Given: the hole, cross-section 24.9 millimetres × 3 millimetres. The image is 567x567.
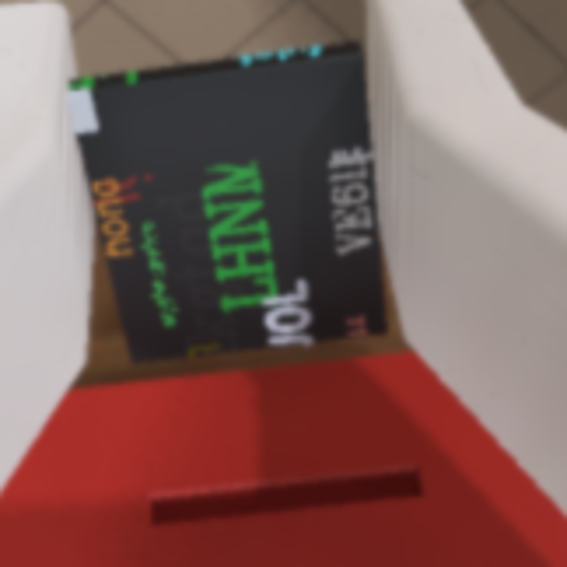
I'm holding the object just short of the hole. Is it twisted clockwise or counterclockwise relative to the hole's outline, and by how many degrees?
Clockwise, 2 degrees.

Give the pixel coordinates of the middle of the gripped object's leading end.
[258, 342]

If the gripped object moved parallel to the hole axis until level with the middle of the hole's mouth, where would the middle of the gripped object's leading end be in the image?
[266, 426]

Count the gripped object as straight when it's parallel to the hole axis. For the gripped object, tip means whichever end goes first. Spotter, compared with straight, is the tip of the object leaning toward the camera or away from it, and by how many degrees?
Away from the camera, 2°

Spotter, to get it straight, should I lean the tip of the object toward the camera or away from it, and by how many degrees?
Toward the camera, 2°

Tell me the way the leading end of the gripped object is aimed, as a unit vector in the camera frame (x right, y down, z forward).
[0.15, 0.82, 0.55]

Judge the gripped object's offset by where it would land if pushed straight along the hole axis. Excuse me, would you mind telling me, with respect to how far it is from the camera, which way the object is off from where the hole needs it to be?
Too far from the camera

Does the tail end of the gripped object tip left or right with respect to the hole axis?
Left

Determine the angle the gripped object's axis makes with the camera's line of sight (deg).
43

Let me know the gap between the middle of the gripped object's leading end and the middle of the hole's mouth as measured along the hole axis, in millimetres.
11.3

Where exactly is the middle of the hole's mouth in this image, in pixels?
[283, 494]

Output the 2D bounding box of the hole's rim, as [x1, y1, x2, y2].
[149, 467, 421, 522]
